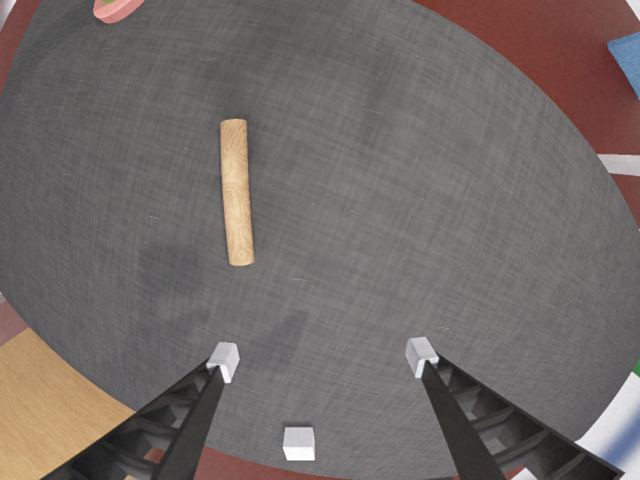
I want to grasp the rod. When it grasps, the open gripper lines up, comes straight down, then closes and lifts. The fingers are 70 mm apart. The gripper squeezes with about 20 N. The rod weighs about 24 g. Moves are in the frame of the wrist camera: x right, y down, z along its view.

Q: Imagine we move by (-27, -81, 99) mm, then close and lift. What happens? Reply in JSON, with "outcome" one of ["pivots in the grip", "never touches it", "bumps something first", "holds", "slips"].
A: {"outcome": "bumps something first"}

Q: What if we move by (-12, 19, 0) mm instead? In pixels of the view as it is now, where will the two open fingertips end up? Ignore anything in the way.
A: (217, 385) and (375, 387)

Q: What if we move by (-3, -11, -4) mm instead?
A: (224, 330) and (403, 326)

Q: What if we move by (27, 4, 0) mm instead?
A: (303, 364) and (460, 348)

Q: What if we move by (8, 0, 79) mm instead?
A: (283, 306) and (381, 302)
